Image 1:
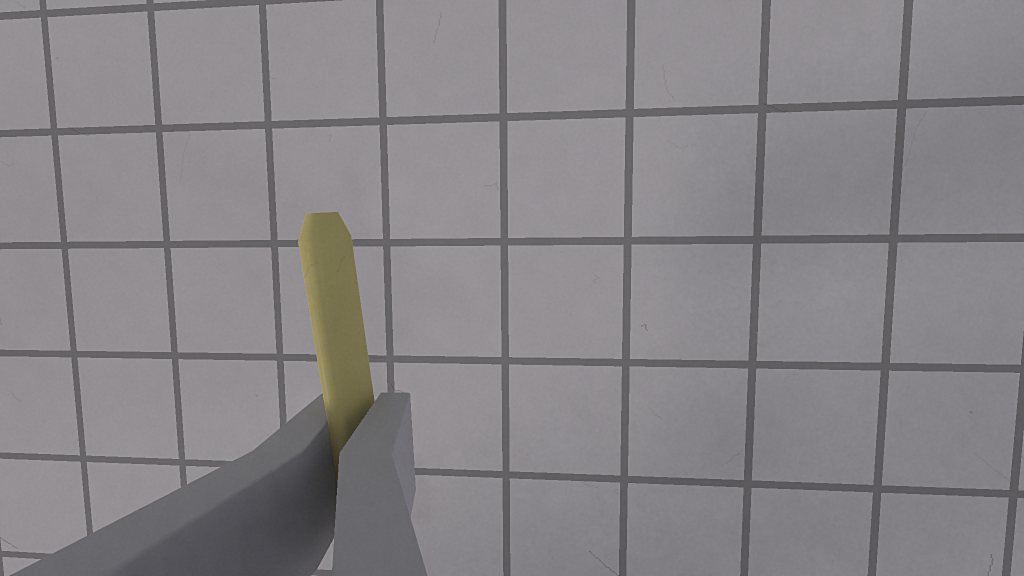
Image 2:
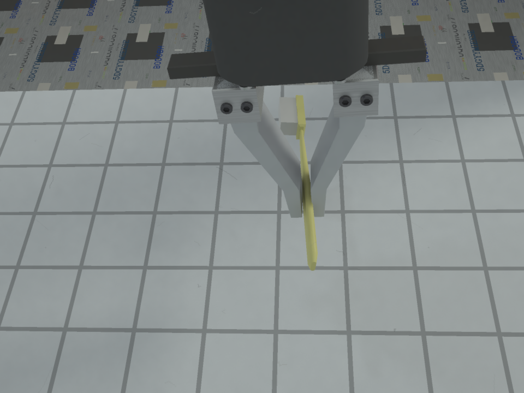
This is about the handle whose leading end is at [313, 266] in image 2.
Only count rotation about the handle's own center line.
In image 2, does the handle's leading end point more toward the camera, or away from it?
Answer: Toward

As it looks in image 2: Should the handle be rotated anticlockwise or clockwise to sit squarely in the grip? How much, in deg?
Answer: Anticlockwise, 11 deg
